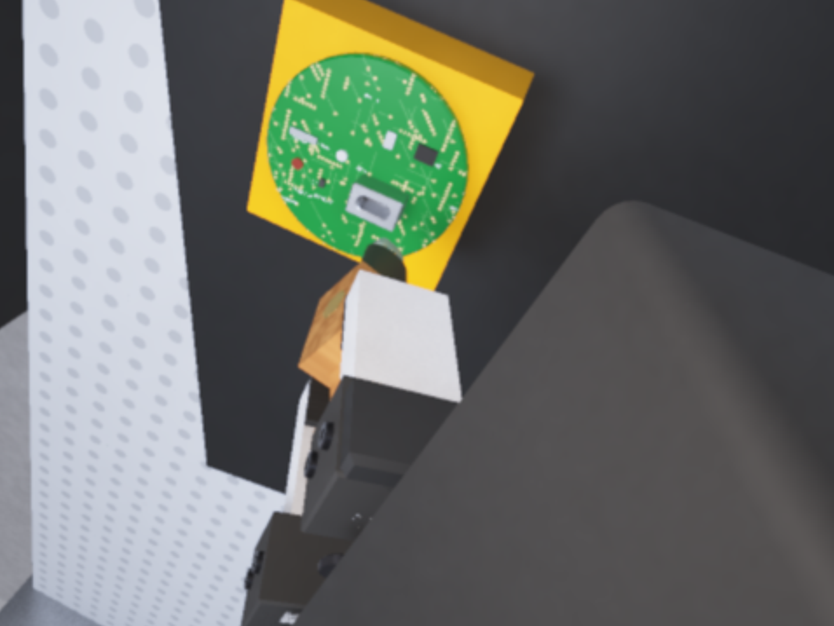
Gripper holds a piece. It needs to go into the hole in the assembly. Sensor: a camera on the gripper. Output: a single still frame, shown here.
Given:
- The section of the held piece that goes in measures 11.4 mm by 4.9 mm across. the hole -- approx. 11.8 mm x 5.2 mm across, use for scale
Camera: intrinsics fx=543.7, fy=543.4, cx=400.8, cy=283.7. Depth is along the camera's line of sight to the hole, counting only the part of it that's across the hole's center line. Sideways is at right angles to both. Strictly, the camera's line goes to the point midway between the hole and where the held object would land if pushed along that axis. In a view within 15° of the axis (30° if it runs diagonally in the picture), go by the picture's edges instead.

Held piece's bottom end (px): (389, 246)
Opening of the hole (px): (372, 207)
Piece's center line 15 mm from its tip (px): (384, 273)
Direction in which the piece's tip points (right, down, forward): [0.07, -0.57, 0.82]
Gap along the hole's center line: 14 mm
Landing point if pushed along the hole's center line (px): (401, 227)
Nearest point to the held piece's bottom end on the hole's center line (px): (358, 225)
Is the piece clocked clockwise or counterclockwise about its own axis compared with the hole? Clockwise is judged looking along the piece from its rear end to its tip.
Clockwise
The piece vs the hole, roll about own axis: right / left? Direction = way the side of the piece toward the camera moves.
Right
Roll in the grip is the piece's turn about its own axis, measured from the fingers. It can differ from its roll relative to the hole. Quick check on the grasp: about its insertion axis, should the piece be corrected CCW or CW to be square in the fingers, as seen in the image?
CCW
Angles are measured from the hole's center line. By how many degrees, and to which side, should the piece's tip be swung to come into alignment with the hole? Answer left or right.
11 degrees, right
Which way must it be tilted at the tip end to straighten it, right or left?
right
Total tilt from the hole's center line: 12°
